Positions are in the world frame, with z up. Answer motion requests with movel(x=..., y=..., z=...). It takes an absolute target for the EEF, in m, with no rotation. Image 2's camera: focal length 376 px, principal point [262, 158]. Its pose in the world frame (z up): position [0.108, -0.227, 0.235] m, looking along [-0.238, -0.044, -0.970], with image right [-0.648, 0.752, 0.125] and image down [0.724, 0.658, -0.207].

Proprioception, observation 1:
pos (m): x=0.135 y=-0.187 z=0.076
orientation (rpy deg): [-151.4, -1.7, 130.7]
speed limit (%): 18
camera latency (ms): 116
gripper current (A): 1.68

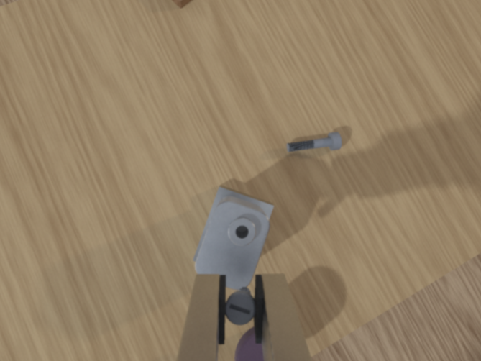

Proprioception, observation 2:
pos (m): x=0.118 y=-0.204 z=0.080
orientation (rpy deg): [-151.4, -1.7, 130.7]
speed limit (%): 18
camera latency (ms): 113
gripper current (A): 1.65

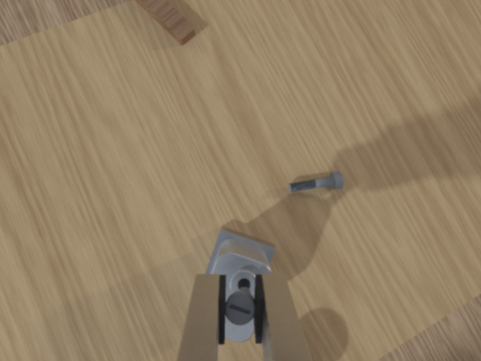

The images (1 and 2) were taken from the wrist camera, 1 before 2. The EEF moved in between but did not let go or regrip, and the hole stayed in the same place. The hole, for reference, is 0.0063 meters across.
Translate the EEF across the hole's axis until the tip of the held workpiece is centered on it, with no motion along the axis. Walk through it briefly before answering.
Now at x=0.118 y=-0.204 z=0.080
Move by x=-0.001 y=-0.001 z=0.000
x: 0.118 - 0.001 = 0.117
y: -0.204 - 0.001 = -0.205
z: 0.080 + 0.000 = 0.080
Answer: movel(x=0.117, y=-0.205, z=0.080)
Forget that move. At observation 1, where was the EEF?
x=0.135 y=-0.187 z=0.076
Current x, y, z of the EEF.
x=0.118 y=-0.204 z=0.080
